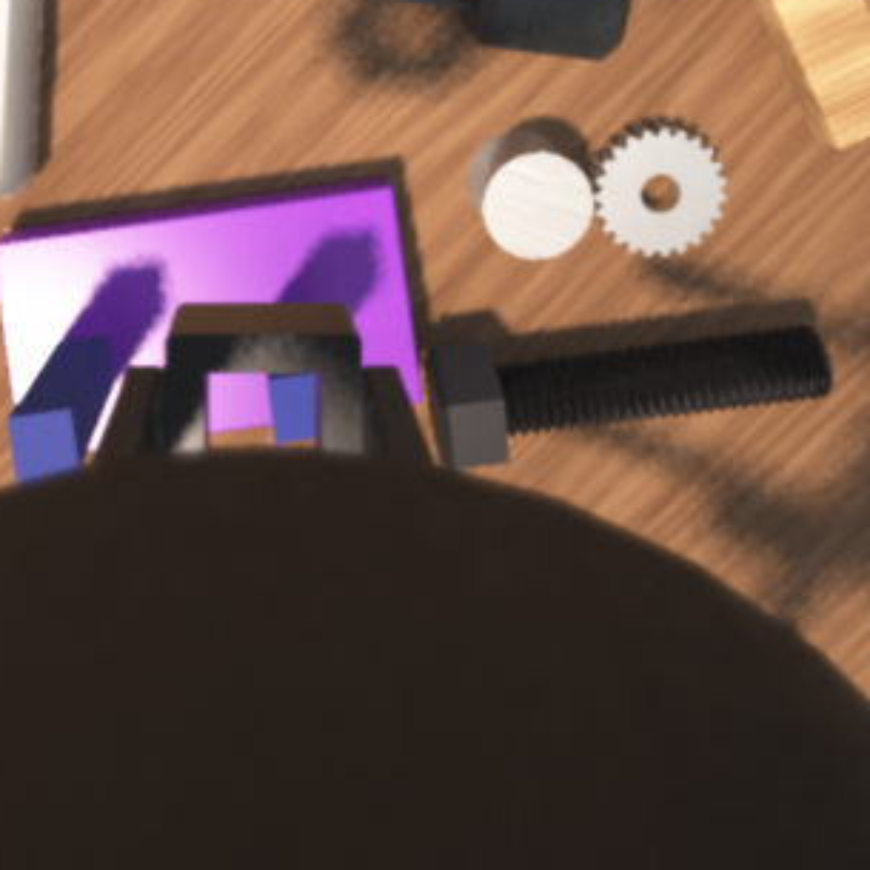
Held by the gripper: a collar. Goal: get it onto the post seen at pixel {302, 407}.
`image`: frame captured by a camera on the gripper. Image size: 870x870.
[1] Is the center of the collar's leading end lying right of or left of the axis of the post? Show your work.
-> Leading end at (262, 391), post at (302, 407)
Gap along the axis ≈ 54.1 mm
Pushed straight on, it lands at (263, 288)
Its miss has a component of 32.6 px left
Scale that way ≈ 5.85 px/mm
Offset = 32.6 / 5.85 = 5.6 mm
Answer: left

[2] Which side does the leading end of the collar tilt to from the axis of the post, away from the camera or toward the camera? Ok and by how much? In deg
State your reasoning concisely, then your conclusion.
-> If it were straight, the collar would be seen about 18° from end-on
It's seen about 16° from end-on
Its tail end leans 18 - 16 = 2° toward the camera, so its leading end points away from the camera
Answer: away, 2 deg

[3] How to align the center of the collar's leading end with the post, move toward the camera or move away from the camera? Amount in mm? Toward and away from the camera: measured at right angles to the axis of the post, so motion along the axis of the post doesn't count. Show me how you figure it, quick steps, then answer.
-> Leading end at (262, 391), post at (302, 407)
Gap along the axis ≈ 54.1 mm
Pushed straight on, it lands at (263, 288)
Its miss has a component of 120.7 px toward the camera
Scale that way ≈ 5.9 px/mm
Offset = 120.7 / 5.9 = 20.5 mm
Answer: away, 20.5 mm

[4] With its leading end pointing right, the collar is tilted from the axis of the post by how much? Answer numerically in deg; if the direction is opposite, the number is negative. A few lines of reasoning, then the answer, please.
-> Leading end at (262, 391)
10 mm back along its center line: (262, 416)
If it were straight, that would be at (262, 420)
The difference has a component of 0.7 px right
At about 8.71 px/mm, that's 0.7 / 8.71 = 0.1 mm
Its tail end leans asin(0.1 / 10) = 1° that way, so its leading end points left
Answer: -1

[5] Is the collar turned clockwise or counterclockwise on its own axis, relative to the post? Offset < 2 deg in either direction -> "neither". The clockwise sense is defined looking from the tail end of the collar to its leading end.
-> clockwise

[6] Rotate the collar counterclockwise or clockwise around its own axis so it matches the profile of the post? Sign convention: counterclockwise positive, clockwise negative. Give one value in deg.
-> 8

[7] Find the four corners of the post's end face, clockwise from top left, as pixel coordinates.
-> (266, 380), (329, 371), (338, 434), (275, 444)
